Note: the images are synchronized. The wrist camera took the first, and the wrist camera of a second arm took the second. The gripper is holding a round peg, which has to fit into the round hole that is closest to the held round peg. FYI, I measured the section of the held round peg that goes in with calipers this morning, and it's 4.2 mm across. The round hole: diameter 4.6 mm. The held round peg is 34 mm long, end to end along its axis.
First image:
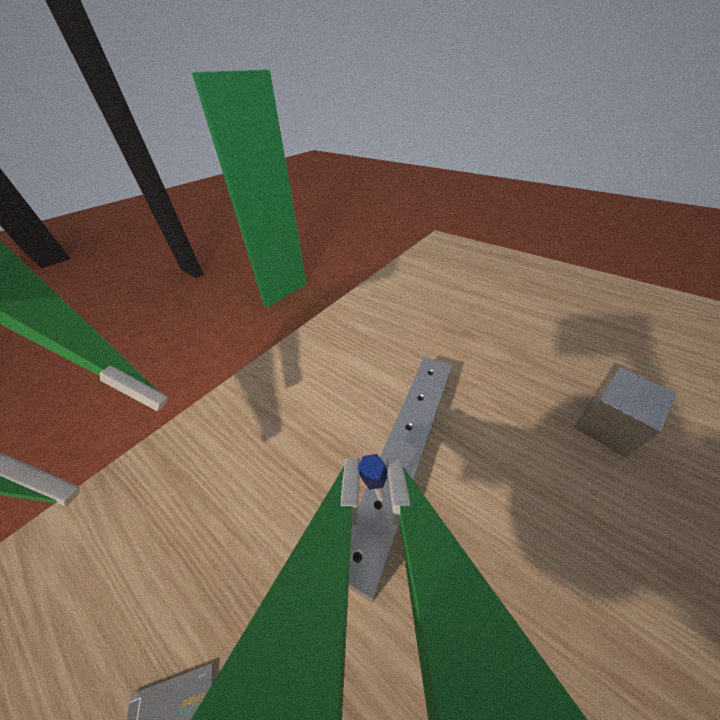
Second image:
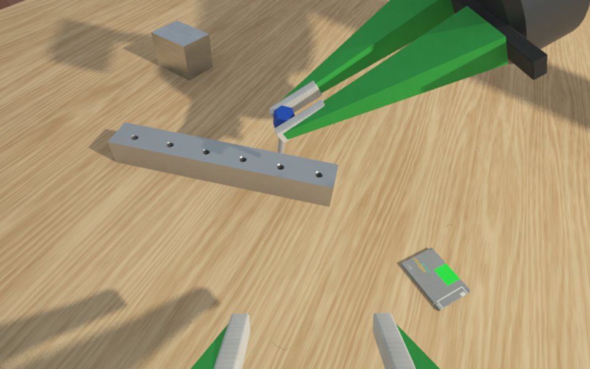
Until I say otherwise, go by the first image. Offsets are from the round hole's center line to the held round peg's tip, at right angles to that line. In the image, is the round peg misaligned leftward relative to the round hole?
No
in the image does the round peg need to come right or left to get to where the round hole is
left
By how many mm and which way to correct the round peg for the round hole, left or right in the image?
1.3 mm left
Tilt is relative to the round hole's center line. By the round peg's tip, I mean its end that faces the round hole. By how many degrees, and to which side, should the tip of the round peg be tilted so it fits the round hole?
9° to the left
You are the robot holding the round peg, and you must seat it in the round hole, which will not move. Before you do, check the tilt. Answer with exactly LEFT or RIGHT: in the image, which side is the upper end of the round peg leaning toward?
LEFT
